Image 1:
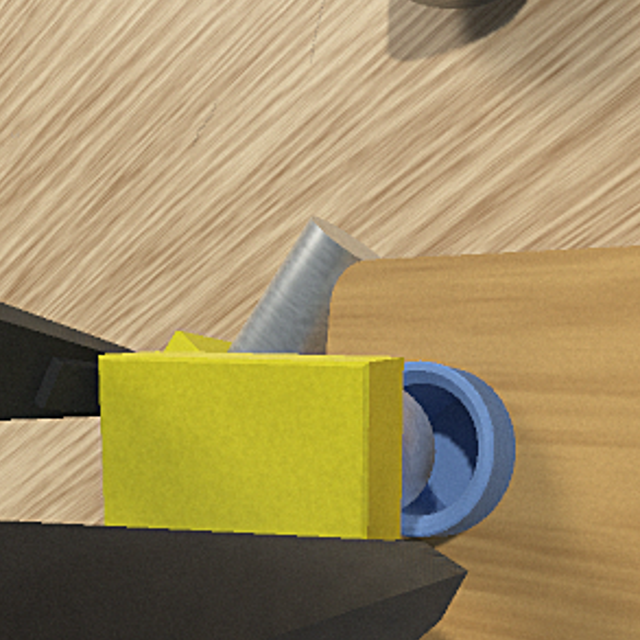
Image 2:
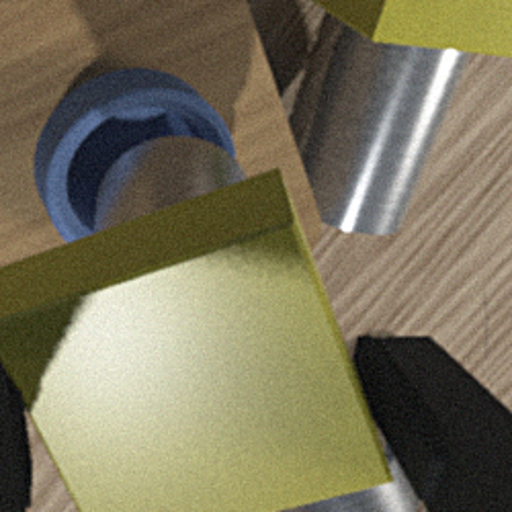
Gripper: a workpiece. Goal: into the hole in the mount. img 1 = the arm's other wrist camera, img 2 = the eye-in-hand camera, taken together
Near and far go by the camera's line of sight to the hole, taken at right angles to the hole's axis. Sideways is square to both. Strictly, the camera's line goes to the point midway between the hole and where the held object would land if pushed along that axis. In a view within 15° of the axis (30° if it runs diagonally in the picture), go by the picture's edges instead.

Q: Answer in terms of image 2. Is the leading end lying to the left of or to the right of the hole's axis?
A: right
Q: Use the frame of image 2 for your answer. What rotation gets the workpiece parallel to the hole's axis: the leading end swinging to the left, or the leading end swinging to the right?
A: left
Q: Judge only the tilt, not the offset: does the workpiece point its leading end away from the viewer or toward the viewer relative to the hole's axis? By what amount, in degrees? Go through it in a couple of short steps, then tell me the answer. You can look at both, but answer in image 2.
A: Leading end at (173, 208)
50 mm back along its center line: (188, 405)
If it were straight, that would be at (326, 422)
The difference has a component of 72.4 px toward the viewer
At about 7.21 px/mm, that's 72.4 / 7.21 = 10.0 mm
Its tail end leans asin(10.0 / 50) = 12° that way, so its leading end points away from the viewer
Final answer: away, 12°
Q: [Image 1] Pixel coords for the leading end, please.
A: (368, 448)
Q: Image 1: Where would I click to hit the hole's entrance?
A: (412, 448)
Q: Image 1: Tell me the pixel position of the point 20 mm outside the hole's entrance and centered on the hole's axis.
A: (348, 442)
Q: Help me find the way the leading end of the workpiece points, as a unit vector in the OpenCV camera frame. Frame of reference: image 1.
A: [0.33, -0.15, 0.93]
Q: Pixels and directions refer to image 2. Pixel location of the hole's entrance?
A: (141, 181)
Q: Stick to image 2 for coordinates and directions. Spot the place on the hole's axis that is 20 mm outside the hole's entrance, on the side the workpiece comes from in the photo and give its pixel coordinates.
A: (184, 243)
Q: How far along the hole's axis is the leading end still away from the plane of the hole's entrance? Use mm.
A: 11.7 mm
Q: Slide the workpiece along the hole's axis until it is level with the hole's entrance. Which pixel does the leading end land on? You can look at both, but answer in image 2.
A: (149, 174)
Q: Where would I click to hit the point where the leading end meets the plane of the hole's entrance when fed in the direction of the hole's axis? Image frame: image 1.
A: (404, 451)
